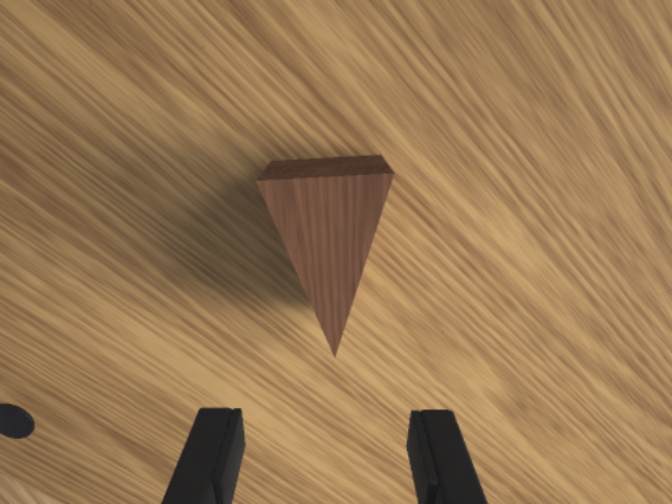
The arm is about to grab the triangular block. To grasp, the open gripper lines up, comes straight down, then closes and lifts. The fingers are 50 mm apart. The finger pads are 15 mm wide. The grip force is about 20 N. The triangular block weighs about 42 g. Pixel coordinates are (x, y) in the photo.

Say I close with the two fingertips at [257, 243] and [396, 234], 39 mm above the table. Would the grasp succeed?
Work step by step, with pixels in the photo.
Way in: clear.
The fingers overlap it by 4 mm from their tips.
Width at the pads: 35 mm
Once gripped, the pads press on it about 20° from head-on.
Weight: about 42 g
Center of mass: [328, 228], 2 mm horizontally from the middle of where it's gripped
The pads can hold that.
Answer: Yes.
